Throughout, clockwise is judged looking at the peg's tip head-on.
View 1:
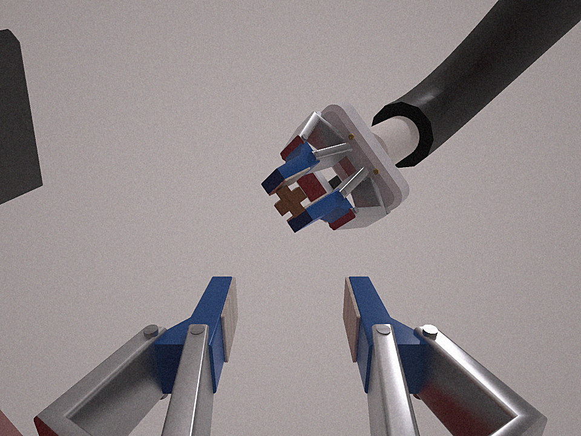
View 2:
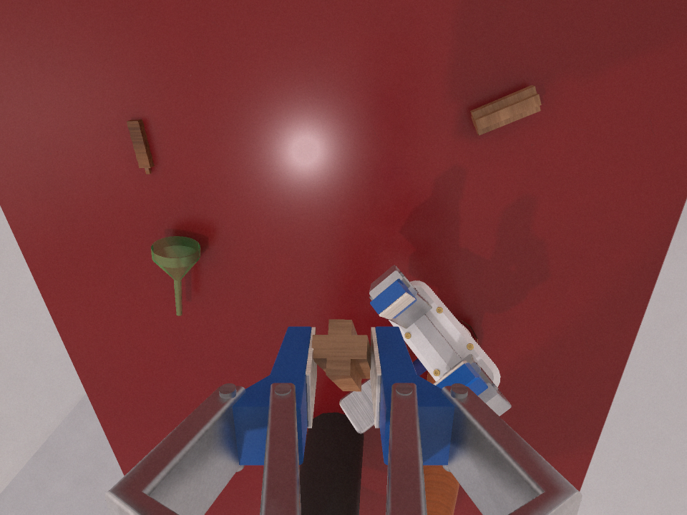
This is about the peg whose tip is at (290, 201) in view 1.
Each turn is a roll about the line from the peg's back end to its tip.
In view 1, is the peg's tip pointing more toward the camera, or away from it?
toward
